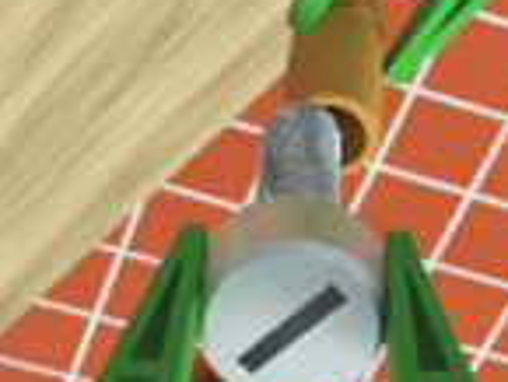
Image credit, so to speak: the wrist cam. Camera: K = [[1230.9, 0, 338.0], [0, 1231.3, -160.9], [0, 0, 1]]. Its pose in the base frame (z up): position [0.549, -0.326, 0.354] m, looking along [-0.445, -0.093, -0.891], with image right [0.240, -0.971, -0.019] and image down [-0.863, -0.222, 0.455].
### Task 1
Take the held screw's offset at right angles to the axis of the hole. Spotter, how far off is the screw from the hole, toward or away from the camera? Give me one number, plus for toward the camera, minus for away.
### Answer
+2.4 mm
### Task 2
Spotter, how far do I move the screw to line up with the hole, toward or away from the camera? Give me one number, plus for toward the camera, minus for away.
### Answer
-2.4 mm
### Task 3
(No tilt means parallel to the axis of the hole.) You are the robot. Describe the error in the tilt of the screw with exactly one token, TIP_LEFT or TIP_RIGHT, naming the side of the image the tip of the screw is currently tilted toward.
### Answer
TIP_LEFT
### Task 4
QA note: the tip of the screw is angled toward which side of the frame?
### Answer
Left
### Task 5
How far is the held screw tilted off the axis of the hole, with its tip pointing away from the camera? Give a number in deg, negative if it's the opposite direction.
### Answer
9
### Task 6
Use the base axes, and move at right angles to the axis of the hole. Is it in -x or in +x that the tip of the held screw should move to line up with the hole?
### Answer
-x
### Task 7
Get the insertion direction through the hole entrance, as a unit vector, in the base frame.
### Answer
[-0.03, -0.05, -1.00]
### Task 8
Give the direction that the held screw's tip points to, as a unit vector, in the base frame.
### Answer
[-0.19, -0.02, -0.98]
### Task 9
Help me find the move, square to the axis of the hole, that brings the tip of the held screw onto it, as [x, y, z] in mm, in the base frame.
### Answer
[-1.9, -3.7, 0.3]
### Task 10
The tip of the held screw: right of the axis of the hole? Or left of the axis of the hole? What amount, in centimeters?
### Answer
Left, 0.35 cm
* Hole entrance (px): (327, 137)
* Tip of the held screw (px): (300, 134)
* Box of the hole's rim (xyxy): [287, 104, 367, 170]
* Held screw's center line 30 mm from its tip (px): (293, 282)
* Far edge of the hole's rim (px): (323, 169)
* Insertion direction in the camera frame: [0.06, -0.41, 0.91]
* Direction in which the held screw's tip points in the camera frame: [-0.01, -0.28, 0.96]
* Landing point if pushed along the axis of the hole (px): (302, 119)
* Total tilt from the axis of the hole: 9°
